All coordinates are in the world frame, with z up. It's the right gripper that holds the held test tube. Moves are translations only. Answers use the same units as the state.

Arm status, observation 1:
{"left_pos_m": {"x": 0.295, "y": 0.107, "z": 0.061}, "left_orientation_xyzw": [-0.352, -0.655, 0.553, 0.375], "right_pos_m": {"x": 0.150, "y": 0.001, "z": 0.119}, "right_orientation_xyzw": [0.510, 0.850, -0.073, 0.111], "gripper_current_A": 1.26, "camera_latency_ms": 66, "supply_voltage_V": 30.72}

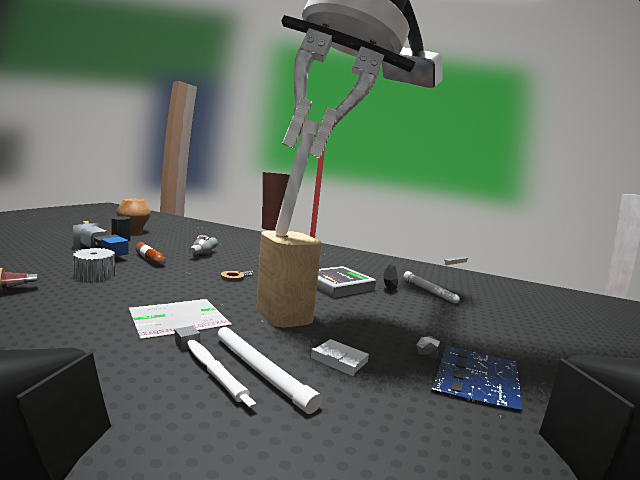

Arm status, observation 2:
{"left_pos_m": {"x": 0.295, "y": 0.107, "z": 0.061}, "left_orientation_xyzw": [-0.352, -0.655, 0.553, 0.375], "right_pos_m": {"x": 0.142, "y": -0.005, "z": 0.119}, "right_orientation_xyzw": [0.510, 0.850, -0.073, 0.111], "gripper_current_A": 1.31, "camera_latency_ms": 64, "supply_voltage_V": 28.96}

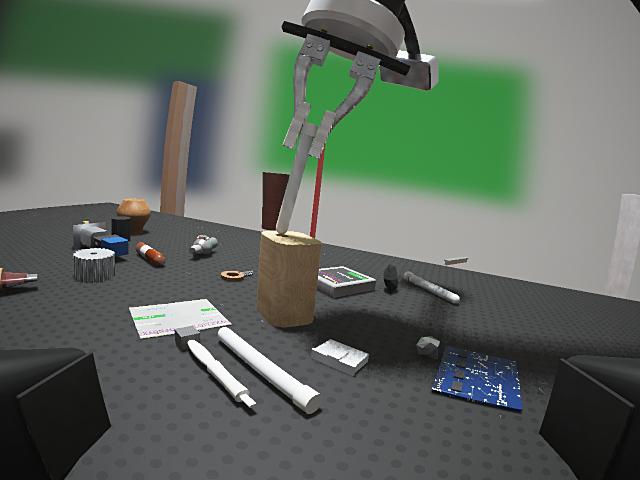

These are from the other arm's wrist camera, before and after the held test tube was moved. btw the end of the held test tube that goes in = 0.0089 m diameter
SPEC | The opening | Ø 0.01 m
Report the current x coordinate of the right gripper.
0.142 m
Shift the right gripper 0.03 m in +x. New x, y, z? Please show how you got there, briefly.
Now at {"x": 0.142, "y": -0.005, "z": 0.119}
Move by {"x": 0.030, "y": 0.000, "z": 0.000}
x: 0.142 + 0.030 = 0.172
y: -0.005 + 0.000 = -0.005
z: 0.119 + 0.000 = 0.119
Final answer: {"x": 0.172, "y": -0.005, "z": 0.119}
